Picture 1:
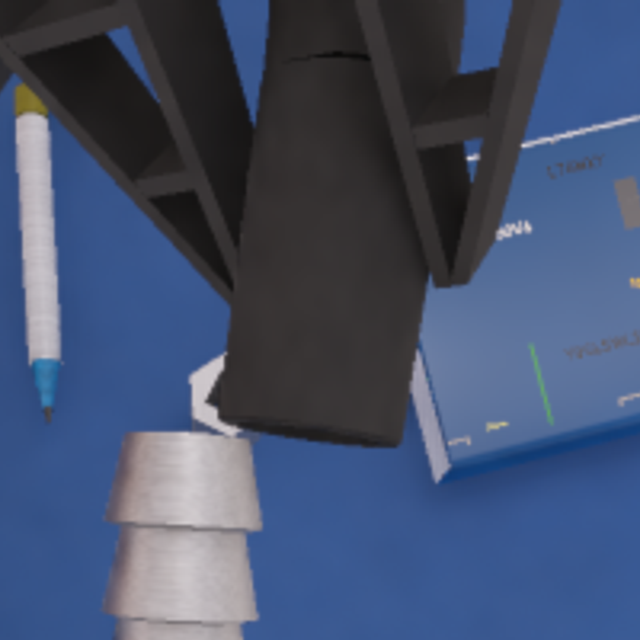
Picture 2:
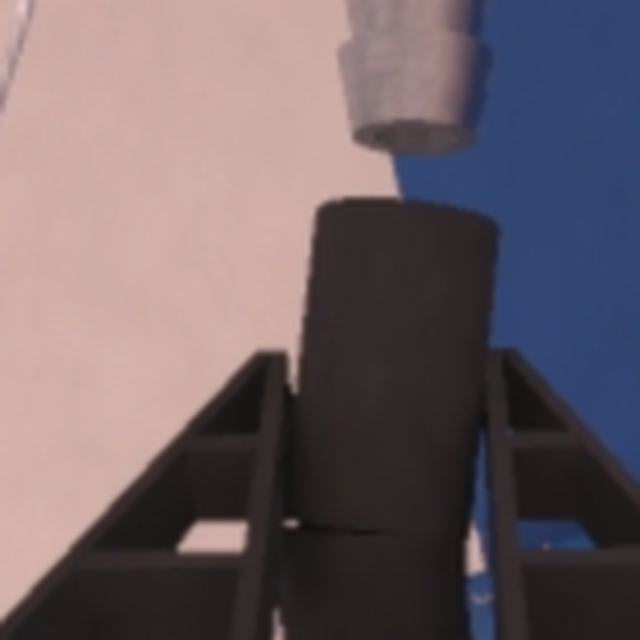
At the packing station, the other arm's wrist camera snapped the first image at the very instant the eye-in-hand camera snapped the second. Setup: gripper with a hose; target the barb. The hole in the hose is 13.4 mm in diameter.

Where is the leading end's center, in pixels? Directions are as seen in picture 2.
(407, 217)

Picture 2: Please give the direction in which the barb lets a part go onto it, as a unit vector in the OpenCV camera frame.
[0.02, -0.98, 0.20]

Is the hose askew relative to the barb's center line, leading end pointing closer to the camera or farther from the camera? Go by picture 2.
Closer

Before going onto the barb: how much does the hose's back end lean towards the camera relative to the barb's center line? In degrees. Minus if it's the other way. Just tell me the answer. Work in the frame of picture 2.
-2.0

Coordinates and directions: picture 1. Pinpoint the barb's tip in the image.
(187, 438)

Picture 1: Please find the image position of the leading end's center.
(308, 434)

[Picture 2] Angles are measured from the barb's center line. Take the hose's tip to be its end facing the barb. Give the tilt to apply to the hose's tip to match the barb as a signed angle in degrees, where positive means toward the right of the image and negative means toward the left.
-4.4°

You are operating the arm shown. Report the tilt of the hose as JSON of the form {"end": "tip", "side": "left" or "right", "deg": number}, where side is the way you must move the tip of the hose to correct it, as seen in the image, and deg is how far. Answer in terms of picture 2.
{"end": "tip", "side": "left", "deg": 4.4}

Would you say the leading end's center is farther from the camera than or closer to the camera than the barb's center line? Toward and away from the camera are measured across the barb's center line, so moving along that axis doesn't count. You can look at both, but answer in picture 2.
Farther

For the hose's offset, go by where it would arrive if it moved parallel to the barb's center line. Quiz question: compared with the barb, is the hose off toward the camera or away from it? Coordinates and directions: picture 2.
Away from it

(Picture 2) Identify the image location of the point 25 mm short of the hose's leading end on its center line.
(379, 486)

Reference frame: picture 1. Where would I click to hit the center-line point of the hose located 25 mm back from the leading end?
(350, 145)

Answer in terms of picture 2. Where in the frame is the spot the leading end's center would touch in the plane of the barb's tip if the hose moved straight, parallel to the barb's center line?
(408, 195)

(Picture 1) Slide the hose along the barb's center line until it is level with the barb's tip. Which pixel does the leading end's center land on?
(307, 458)

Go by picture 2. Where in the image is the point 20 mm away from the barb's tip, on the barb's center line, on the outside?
(407, 384)

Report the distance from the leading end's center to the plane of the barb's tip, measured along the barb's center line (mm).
2.1 mm

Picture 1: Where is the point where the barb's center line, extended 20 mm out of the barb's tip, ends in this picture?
(199, 170)

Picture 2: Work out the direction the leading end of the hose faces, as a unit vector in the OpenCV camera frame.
[0.10, -0.98, 0.16]

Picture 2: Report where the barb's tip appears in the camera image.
(414, 138)
